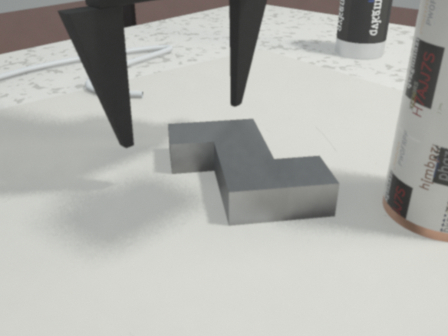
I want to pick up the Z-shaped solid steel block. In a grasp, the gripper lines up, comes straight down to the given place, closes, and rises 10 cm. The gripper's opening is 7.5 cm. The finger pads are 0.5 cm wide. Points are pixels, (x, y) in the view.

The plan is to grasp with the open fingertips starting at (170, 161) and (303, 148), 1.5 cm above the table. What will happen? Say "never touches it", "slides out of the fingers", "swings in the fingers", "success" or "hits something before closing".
success
